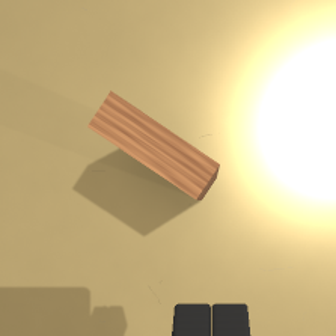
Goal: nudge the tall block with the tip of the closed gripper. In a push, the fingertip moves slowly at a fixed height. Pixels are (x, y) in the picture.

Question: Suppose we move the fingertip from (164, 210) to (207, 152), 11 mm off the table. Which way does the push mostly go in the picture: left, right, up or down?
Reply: up

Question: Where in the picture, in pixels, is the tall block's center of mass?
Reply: (167, 158)

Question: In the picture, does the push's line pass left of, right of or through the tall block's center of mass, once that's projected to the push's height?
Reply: Right of it

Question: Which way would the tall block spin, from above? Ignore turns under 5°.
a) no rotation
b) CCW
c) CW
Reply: b
